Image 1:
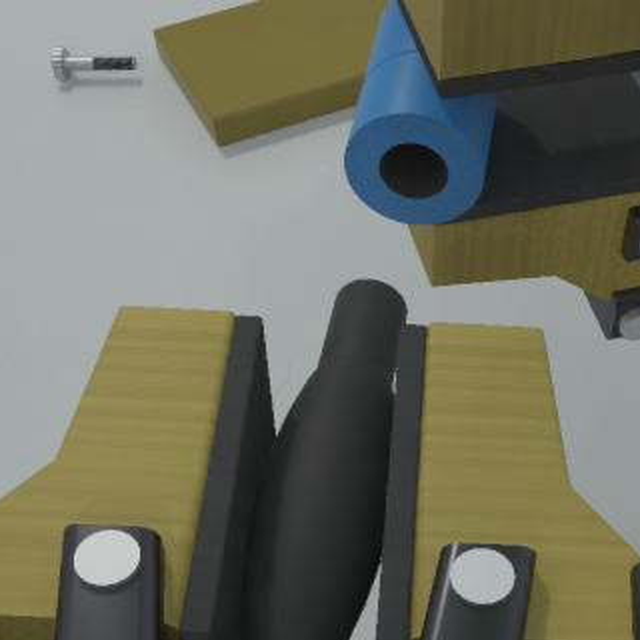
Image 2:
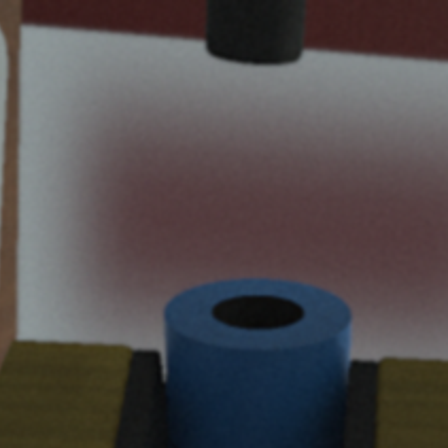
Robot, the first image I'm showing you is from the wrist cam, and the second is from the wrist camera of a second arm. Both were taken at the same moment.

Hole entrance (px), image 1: [413, 171]
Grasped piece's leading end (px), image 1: [371, 305]
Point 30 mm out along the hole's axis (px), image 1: [367, 383]
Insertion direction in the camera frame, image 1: [0.12, -0.80, 0.59]
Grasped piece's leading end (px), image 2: [253, 54]
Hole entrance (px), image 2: [258, 311]
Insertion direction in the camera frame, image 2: [-0.04, 0.86, 0.51]
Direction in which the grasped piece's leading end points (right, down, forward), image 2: [-0.08, 0.86, 0.51]
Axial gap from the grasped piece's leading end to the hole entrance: 19.6 mm
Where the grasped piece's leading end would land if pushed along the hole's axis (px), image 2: [254, 305]
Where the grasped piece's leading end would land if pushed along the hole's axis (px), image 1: [401, 173]
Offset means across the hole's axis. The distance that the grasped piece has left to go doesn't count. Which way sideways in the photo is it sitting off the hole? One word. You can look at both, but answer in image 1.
left
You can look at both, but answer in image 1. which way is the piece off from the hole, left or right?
left
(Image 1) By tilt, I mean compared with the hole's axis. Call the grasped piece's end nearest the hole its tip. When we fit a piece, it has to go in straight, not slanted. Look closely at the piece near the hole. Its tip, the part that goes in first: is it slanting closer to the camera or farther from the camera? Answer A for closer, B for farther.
B
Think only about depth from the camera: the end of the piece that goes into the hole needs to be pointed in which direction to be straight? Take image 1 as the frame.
Toward the camera
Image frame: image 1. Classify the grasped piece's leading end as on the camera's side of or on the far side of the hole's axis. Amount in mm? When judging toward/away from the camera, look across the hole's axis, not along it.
Far side, 0.6 mm
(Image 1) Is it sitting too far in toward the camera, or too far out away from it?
Too far out away from it
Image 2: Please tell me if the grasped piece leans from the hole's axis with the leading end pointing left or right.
Left
